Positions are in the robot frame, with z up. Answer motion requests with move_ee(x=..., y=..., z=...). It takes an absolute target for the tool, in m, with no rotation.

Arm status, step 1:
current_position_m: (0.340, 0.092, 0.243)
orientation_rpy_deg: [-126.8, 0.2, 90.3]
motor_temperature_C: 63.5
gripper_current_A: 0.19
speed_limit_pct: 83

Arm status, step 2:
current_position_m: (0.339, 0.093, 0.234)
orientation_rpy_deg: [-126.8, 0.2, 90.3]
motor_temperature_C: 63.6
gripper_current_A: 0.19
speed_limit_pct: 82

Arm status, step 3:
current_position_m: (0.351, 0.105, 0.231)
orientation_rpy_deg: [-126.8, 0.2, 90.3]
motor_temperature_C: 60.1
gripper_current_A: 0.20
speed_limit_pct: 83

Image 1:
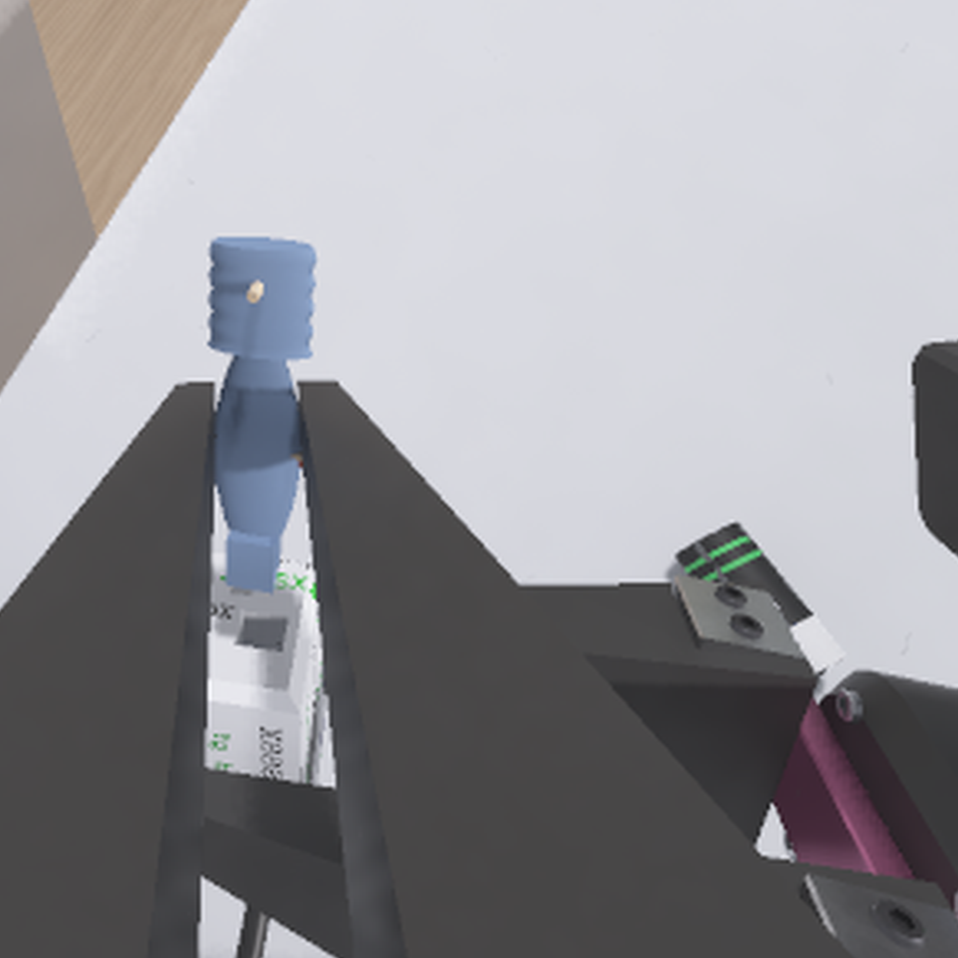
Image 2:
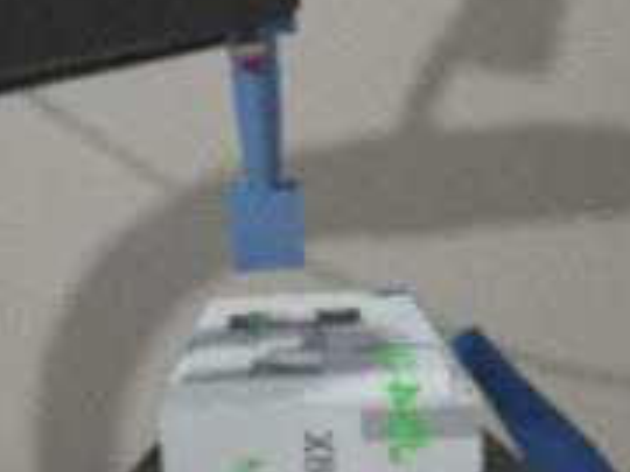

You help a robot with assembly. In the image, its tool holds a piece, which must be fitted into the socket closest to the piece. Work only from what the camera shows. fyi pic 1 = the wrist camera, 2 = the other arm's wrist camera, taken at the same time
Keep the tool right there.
move_ee(x=0.351, y=0.105, z=0.231)

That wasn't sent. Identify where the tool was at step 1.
(0.340, 0.092, 0.243)
